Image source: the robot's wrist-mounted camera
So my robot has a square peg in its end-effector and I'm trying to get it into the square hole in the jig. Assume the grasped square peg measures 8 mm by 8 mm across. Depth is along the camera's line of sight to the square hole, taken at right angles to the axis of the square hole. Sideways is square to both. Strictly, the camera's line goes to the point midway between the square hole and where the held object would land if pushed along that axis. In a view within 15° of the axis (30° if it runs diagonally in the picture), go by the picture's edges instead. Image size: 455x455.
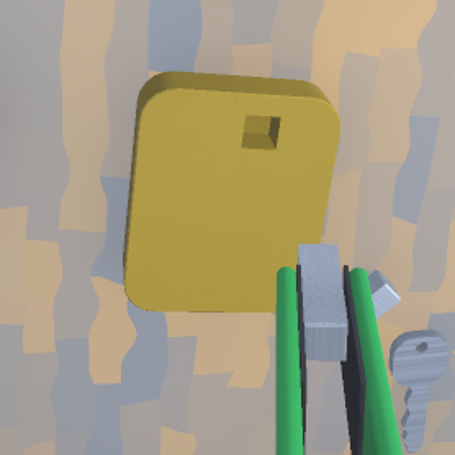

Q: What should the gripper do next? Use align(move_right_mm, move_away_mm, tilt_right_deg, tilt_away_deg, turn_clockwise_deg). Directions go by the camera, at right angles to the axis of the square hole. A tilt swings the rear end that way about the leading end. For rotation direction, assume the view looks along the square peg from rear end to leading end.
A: align(0.1, -11.5, 10, 5, 7)
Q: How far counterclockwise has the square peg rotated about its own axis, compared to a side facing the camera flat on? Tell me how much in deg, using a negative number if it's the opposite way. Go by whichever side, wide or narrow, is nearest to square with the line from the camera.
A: -6
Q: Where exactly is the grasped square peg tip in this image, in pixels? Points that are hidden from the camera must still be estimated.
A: (317, 259)
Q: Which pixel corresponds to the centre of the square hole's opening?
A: (261, 132)
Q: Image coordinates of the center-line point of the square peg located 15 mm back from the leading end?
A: (320, 301)
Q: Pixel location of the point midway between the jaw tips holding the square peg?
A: (320, 309)
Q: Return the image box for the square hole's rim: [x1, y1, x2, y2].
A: [241, 114, 281, 149]
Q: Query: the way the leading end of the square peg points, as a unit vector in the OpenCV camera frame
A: [0.02, -0.33, 0.94]
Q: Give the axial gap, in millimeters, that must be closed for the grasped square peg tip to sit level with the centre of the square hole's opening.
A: 42.9 mm
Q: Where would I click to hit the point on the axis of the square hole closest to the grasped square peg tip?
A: (298, 216)
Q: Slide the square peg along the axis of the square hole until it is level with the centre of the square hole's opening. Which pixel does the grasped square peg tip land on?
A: (277, 169)
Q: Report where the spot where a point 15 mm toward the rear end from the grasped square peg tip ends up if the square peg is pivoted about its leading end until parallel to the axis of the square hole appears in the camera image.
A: (335, 301)
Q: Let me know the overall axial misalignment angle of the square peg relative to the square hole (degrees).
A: 11
